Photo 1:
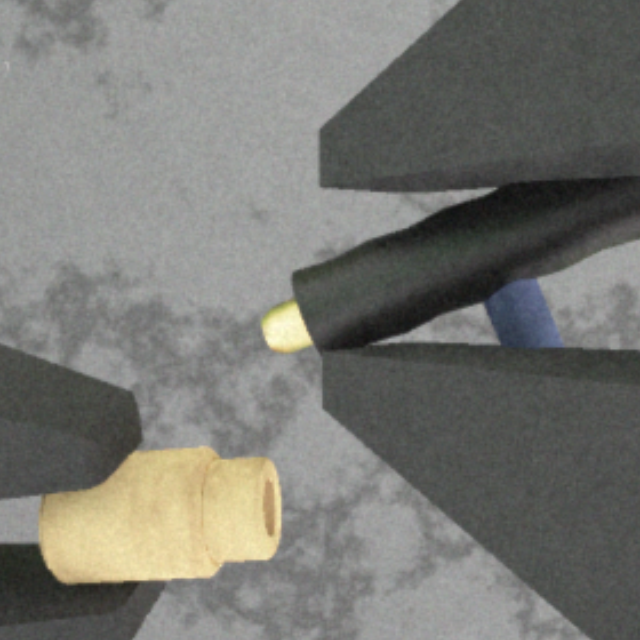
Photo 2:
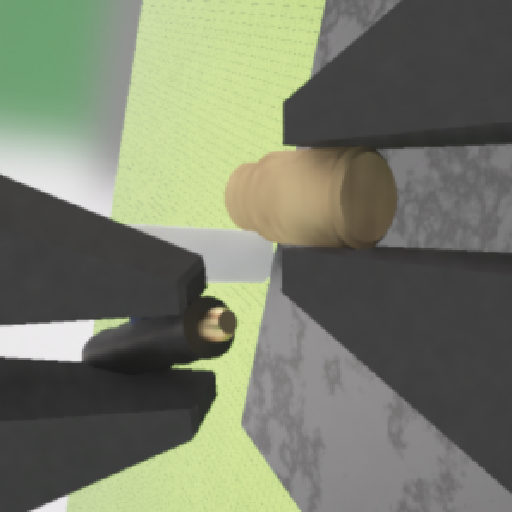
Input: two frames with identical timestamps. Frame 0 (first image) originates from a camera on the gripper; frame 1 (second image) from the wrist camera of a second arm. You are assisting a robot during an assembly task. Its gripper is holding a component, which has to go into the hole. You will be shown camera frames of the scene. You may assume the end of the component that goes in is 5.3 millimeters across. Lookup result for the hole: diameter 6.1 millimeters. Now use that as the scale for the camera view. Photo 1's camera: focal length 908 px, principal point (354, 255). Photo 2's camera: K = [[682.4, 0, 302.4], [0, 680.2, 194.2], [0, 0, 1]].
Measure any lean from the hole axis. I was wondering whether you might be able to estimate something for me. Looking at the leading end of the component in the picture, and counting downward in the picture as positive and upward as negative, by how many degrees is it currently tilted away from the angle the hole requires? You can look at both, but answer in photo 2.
-17°
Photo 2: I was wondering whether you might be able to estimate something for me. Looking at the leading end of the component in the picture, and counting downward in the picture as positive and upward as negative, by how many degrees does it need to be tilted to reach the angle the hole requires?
+17°
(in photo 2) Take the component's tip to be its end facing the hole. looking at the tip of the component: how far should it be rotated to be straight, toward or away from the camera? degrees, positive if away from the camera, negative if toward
+4°
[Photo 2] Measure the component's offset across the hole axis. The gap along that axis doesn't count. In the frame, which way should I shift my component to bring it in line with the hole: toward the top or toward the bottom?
top
